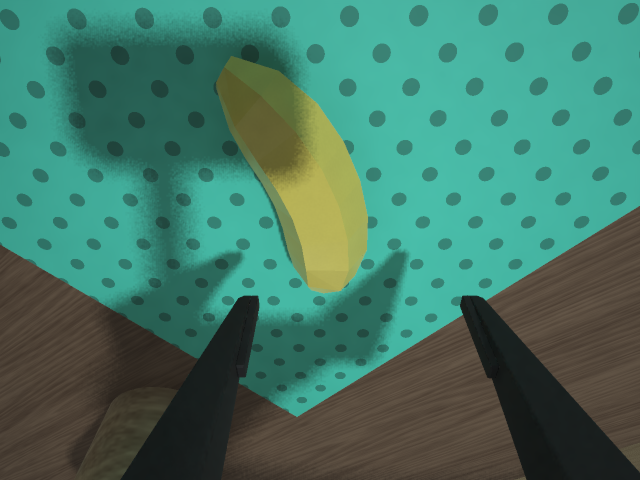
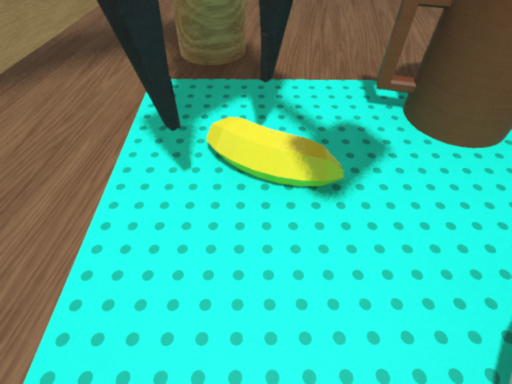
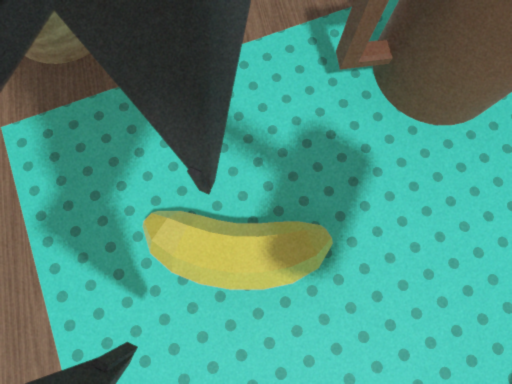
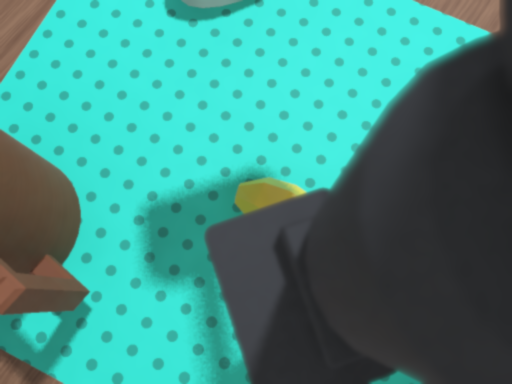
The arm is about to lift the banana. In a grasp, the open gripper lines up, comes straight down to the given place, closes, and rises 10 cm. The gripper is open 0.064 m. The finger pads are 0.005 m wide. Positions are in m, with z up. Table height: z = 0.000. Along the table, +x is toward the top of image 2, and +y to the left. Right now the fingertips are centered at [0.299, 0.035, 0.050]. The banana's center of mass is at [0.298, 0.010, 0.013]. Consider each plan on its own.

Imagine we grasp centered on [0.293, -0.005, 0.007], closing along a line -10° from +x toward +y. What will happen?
It's held firmly, and lifts cleanly.

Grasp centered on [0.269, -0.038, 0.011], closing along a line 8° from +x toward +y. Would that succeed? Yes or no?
No

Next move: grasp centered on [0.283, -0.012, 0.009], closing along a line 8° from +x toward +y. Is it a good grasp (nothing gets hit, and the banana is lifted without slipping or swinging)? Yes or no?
Yes
